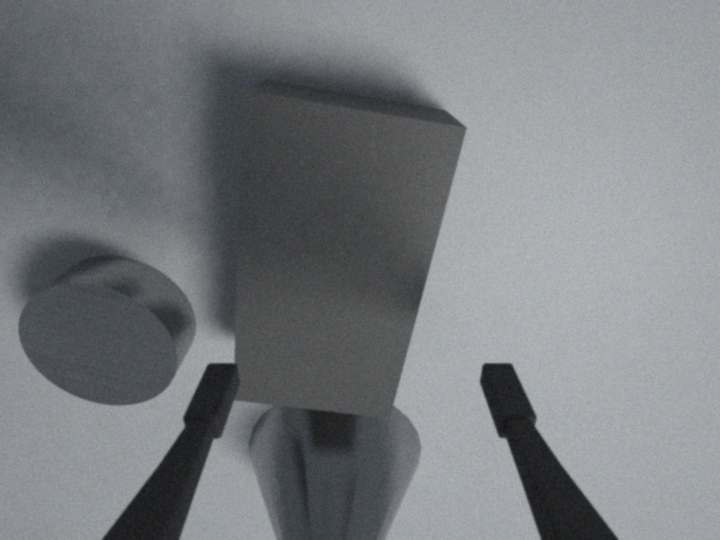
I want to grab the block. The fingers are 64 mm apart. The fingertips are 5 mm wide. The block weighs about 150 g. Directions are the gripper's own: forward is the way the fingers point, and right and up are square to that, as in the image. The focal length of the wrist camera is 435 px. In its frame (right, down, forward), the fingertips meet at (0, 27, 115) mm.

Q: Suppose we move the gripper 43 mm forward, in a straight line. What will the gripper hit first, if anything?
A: The block

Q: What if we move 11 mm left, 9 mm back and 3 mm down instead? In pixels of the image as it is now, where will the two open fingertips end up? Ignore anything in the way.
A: (187, 405) and (441, 405)

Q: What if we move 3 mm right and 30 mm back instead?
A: (219, 472) and (531, 471)
